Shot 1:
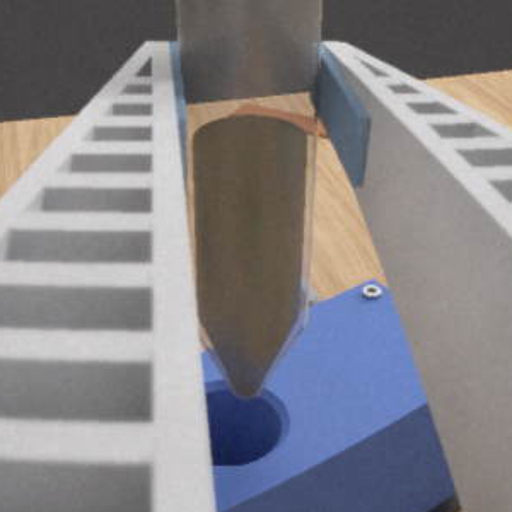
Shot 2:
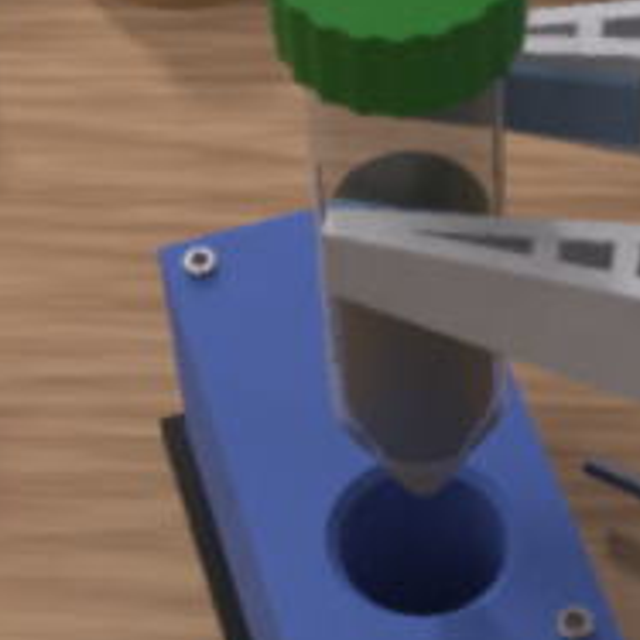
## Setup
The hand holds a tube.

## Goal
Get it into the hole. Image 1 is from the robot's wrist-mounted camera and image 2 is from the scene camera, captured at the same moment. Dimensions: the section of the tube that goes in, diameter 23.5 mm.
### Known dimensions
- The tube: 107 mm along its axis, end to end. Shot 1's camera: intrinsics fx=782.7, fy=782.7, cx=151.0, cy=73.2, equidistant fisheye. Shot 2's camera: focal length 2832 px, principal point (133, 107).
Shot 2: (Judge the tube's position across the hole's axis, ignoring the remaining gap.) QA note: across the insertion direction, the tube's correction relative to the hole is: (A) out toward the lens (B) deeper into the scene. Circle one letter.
A
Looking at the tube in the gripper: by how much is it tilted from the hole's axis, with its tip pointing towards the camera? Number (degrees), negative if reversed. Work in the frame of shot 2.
0
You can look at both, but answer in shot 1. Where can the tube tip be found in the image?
(246, 390)
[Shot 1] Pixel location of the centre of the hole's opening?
(227, 421)
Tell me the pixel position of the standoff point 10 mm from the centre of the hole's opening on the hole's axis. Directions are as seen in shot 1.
(227, 389)
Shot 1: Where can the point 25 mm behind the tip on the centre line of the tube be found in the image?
(248, 297)
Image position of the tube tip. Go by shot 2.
(423, 477)
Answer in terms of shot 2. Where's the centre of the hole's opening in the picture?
(422, 536)
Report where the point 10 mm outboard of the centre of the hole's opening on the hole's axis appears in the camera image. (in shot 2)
(419, 497)
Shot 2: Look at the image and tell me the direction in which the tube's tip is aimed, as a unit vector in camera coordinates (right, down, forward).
[0.11, 0.65, 0.75]
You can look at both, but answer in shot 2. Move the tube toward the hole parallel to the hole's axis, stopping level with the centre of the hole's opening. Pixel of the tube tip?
(425, 512)
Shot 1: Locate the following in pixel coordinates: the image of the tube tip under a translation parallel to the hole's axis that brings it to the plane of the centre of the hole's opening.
(245, 419)
